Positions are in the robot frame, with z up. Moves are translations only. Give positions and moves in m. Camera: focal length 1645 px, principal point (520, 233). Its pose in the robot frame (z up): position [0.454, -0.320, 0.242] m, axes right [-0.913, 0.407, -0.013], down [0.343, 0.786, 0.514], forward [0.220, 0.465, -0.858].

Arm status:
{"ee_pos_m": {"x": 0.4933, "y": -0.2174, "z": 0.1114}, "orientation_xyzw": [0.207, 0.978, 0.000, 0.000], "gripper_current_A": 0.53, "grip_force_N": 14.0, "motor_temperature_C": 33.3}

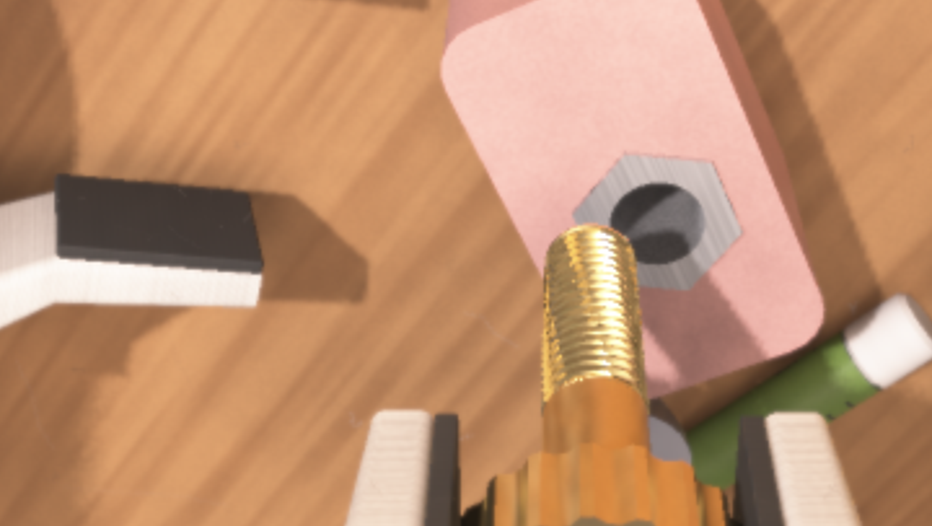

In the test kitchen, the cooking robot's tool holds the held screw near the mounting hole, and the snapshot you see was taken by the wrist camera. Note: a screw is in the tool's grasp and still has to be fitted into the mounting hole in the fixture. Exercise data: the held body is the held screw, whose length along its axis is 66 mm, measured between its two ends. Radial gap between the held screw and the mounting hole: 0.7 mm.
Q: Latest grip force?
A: 14.0 N
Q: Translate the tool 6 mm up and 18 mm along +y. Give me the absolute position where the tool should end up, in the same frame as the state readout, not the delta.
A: {"x": 0.4933, "y": -0.1994, "z": 0.1174}
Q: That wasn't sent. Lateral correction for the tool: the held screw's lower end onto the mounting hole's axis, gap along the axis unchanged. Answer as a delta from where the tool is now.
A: {"x": -0.0064, "y": 0.0104, "z": 0.0000}
